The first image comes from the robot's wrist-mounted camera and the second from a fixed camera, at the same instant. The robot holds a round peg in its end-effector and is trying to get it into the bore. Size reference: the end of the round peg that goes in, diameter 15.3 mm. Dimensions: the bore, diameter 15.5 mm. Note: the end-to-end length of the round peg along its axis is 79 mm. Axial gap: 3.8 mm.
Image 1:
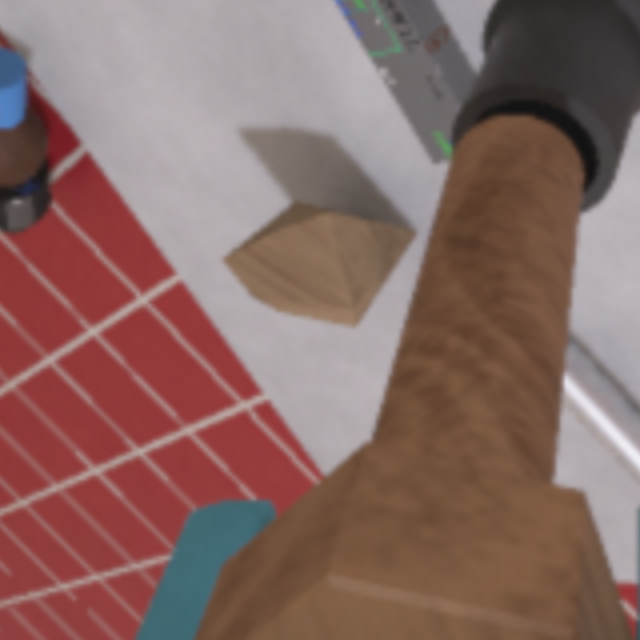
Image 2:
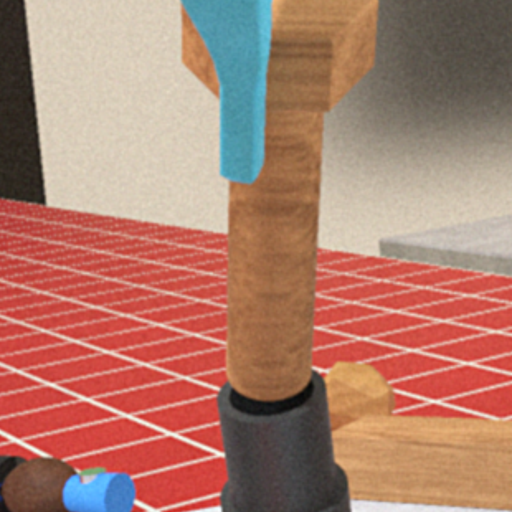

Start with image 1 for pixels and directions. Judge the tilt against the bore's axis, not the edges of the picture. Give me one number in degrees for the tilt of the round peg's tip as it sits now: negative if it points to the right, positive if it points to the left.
+5.3°

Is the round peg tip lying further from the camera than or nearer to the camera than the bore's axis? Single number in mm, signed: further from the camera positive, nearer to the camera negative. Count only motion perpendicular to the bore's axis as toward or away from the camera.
0.7

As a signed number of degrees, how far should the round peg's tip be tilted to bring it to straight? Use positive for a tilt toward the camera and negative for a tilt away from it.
+13.0°

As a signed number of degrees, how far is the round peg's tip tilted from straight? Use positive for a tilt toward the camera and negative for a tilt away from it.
-13.0°
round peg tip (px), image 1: x=516, y=175
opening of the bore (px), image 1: x=533, y=154
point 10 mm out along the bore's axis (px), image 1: x=512, y=208
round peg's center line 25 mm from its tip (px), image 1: x=493, y=296
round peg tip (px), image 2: x=269, y=370
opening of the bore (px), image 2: x=271, y=392
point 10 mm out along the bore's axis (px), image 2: x=265, y=344
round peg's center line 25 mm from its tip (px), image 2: x=272, y=263
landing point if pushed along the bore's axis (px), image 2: x=271, y=388
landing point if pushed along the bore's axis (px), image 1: x=524, y=155
